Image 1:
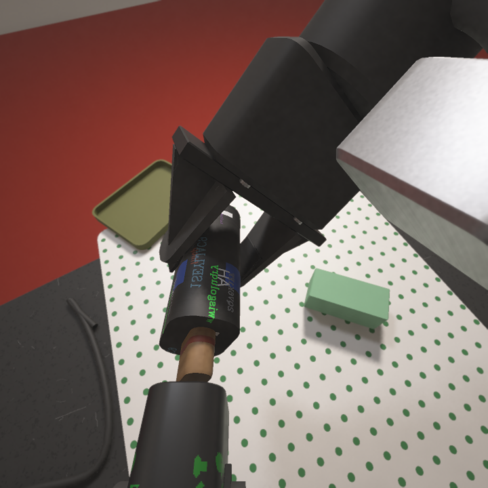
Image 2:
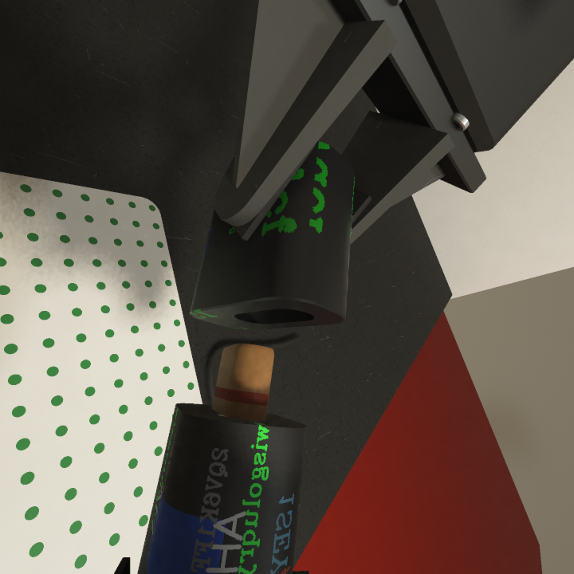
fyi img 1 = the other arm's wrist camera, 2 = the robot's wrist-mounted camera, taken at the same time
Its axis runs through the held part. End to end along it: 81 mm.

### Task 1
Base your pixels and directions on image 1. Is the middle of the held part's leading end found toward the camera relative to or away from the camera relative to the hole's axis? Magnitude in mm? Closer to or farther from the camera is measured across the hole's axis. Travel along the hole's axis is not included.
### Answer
away, 9.9 mm
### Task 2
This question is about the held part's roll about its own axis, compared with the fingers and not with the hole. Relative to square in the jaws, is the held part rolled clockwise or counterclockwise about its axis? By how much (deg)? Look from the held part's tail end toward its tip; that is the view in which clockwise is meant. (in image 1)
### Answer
clockwise, 21 degrees
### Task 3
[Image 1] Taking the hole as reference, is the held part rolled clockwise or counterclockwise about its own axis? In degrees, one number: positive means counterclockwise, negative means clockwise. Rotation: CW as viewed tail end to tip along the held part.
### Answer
23
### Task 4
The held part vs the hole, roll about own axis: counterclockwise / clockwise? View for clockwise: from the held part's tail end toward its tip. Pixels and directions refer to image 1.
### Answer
counterclockwise
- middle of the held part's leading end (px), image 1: (192, 382)
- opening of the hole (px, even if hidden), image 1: (191, 398)
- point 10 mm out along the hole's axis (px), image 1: (195, 364)
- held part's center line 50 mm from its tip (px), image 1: (206, 269)
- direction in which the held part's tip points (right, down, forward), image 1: [0.00, 0.72, -0.69]
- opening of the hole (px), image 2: (271, 317)
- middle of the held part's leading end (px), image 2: (247, 349)
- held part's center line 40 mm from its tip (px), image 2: (216, 535)
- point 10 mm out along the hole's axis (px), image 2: (265, 359)
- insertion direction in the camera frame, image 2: [0.13, -0.94, 0.32]
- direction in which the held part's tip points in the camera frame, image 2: [0.13, -0.94, 0.32]
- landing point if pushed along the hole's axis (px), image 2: (251, 321)
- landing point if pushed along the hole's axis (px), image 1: (190, 406)
